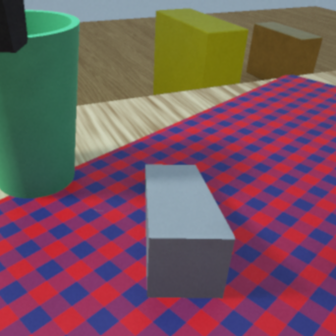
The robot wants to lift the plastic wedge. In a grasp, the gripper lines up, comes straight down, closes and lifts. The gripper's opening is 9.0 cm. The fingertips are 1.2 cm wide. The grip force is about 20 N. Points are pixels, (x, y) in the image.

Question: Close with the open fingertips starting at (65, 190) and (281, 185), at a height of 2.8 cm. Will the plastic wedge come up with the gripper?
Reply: No
